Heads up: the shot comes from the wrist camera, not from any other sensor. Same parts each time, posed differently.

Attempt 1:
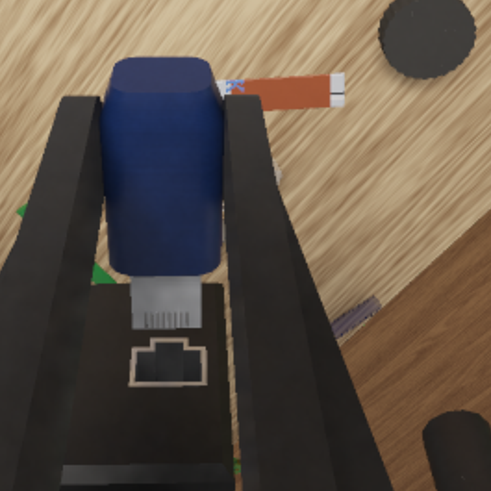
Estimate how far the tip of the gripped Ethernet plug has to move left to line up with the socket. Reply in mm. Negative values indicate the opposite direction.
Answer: 0
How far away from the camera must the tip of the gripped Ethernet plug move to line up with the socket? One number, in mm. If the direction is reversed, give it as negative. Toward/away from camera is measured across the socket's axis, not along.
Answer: 0
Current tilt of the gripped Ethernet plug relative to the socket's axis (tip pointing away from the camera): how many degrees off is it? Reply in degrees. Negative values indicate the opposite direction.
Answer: 0
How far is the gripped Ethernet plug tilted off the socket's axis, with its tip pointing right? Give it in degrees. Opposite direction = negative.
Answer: 0
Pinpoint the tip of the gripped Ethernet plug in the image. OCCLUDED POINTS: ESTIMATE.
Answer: [167, 315]
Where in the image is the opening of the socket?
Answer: [168, 366]

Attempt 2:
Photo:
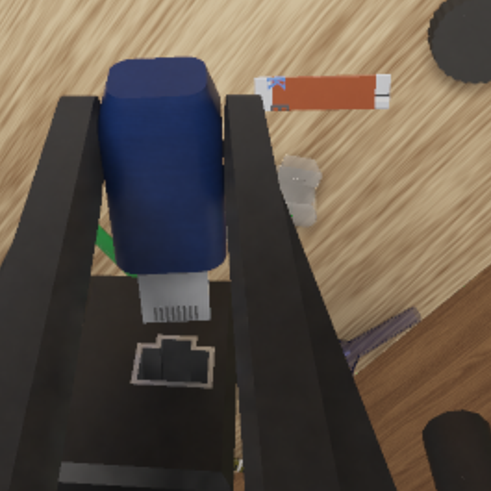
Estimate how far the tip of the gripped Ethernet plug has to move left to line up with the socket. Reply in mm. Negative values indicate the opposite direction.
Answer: 1
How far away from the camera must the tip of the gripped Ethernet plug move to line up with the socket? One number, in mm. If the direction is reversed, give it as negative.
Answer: -6
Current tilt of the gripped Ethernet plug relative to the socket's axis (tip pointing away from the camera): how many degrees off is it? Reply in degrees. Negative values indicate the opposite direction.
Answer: 3
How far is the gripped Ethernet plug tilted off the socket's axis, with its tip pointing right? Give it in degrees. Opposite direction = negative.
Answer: 3
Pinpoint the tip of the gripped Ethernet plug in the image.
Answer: [177, 307]
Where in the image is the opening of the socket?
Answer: [173, 365]

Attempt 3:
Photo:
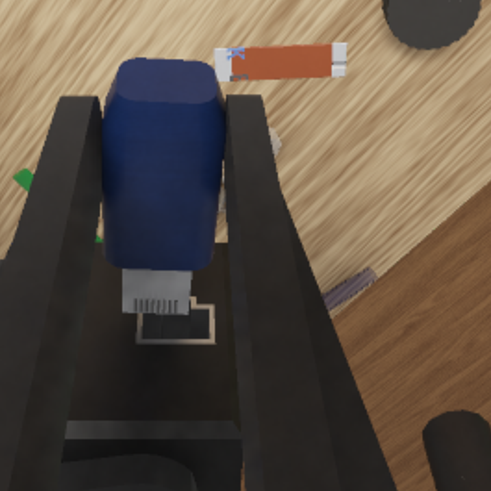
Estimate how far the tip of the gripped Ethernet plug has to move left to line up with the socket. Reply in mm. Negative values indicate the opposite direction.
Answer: -4
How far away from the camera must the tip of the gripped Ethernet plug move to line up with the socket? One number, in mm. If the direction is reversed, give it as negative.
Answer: -2
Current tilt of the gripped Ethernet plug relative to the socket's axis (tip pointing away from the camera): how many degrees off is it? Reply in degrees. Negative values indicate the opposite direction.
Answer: 4
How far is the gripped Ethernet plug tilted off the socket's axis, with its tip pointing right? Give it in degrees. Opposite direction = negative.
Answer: -2
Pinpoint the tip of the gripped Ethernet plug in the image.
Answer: [155, 299]
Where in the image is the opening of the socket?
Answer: [176, 323]

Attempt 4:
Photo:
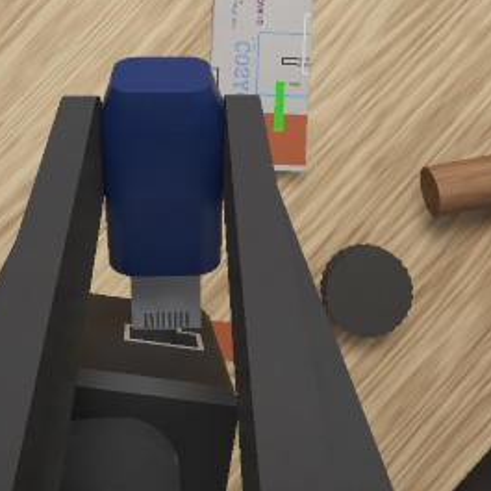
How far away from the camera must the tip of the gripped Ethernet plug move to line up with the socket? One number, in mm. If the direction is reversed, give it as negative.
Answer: 2
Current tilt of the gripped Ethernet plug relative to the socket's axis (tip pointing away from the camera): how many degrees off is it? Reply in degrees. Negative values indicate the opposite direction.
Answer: 30
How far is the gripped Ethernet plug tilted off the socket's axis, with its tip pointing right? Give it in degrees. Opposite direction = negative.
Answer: 8
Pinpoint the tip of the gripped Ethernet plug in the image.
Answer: [167, 315]
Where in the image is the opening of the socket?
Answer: [163, 336]

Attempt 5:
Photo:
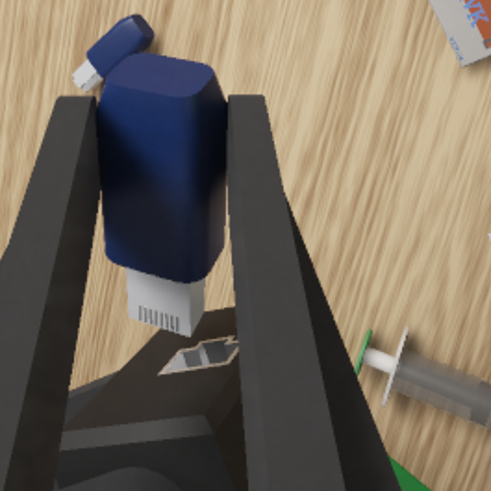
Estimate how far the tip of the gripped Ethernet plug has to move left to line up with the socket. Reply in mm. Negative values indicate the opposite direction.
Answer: -3
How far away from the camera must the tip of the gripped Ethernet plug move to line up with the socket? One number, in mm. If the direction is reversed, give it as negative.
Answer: -3
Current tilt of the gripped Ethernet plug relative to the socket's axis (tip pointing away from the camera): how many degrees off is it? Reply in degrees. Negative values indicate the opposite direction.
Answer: 30
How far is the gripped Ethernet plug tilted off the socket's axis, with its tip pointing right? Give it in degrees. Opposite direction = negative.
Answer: -13
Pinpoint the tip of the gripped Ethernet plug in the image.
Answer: [167, 315]
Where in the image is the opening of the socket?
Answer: [202, 356]

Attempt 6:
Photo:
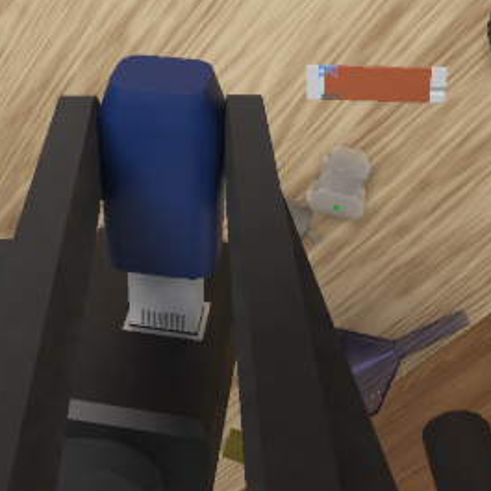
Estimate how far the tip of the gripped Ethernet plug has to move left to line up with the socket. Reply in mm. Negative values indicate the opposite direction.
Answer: 0
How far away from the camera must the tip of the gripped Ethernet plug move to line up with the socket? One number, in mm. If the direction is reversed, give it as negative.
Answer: 0
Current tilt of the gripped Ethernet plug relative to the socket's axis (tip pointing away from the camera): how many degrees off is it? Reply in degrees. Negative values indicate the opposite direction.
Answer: 0
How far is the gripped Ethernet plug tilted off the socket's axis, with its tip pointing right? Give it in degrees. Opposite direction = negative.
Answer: 0
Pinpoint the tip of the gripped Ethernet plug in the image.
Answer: [167, 315]
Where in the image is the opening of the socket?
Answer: [167, 316]

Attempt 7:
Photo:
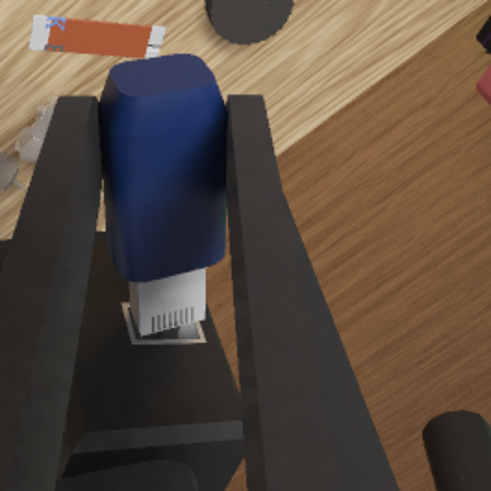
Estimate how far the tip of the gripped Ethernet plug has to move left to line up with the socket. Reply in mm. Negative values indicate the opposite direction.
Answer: 0
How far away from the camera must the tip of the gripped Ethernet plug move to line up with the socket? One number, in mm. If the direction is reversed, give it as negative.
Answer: 0
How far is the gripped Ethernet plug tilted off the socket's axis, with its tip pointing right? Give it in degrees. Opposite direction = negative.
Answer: 18
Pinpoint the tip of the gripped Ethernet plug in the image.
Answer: [167, 315]
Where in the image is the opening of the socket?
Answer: [163, 323]

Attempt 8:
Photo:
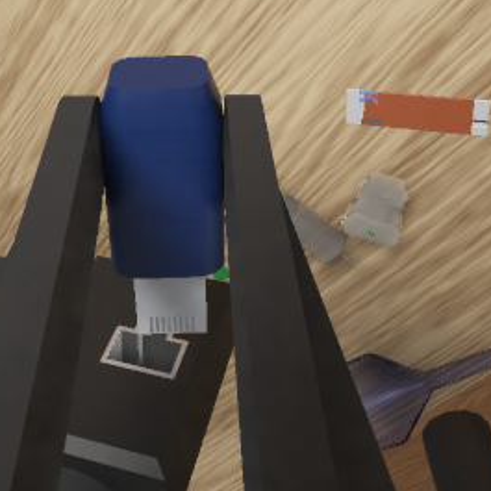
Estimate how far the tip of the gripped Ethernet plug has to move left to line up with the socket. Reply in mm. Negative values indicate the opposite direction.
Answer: 5
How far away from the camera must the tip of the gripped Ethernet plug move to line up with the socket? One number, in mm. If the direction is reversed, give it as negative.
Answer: 2
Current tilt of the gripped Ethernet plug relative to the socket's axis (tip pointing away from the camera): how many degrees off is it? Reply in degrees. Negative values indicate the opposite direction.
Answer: -2
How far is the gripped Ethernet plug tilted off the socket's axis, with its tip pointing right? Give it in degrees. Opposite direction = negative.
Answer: 2
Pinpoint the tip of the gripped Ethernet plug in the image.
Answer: [173, 320]
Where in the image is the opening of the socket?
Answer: [144, 351]
